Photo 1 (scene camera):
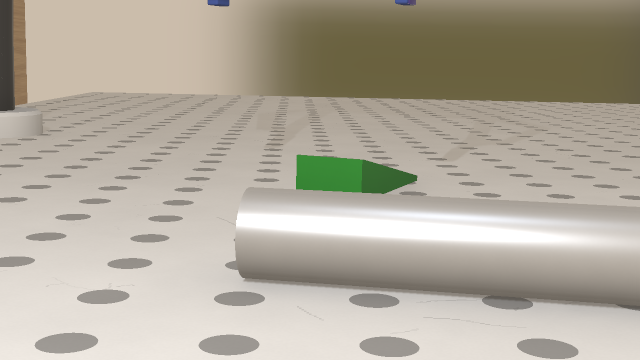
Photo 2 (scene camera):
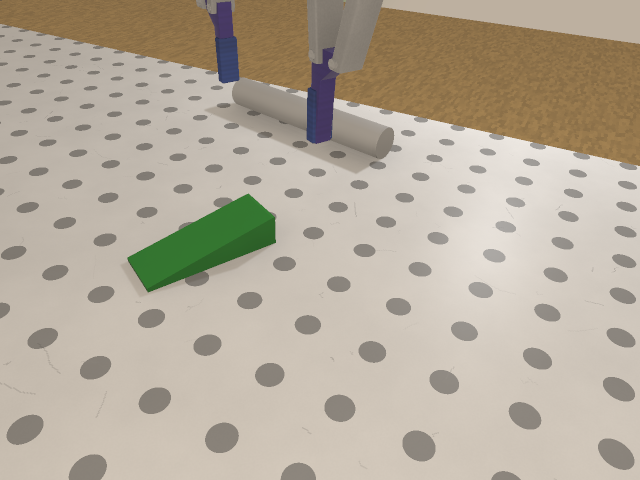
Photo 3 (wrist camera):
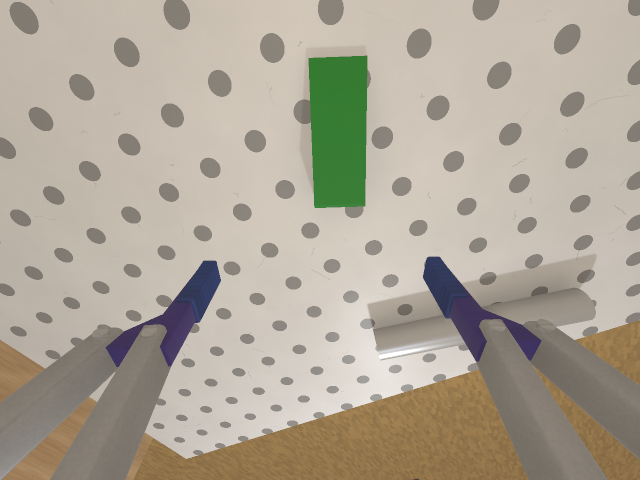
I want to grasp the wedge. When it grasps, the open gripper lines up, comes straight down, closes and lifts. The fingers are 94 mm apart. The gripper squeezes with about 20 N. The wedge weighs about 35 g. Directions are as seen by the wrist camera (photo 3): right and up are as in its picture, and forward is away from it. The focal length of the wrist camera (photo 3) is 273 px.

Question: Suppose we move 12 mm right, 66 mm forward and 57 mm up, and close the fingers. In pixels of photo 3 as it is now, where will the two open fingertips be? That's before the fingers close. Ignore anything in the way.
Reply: (270, 178) and (405, 176)

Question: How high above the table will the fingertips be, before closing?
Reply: 9 mm

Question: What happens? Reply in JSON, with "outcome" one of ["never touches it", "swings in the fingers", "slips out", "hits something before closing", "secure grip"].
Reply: {"outcome": "secure grip"}
